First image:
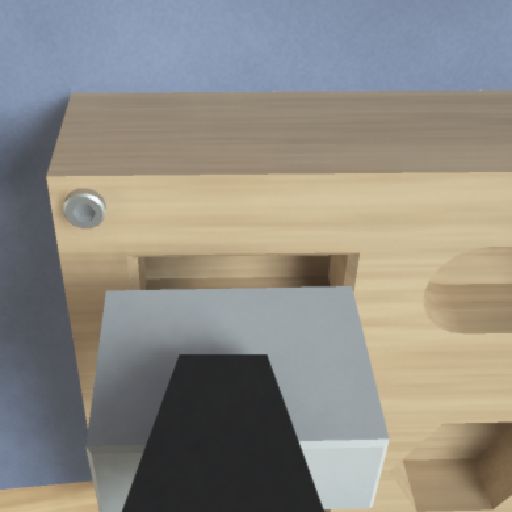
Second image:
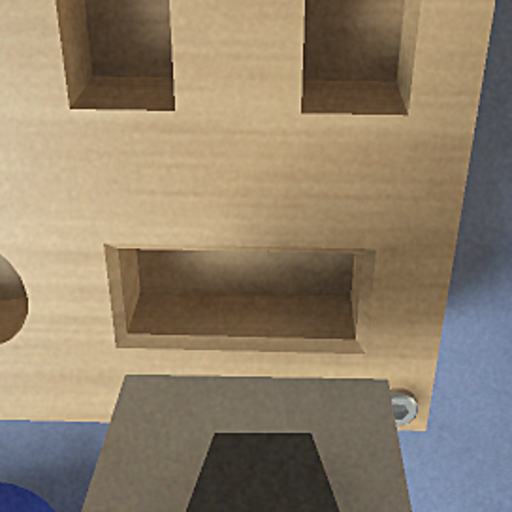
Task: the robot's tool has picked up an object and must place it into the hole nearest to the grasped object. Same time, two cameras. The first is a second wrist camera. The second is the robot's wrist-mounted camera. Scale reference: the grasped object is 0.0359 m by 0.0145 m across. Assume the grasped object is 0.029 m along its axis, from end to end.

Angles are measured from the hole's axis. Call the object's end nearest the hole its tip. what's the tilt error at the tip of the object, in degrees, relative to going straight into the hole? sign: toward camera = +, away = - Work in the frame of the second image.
-3°
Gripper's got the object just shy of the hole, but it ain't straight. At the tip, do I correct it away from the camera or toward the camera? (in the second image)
Toward
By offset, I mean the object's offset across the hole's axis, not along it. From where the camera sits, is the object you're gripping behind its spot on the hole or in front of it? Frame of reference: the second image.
Behind
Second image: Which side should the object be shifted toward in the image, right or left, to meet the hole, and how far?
Left, 3.9 mm
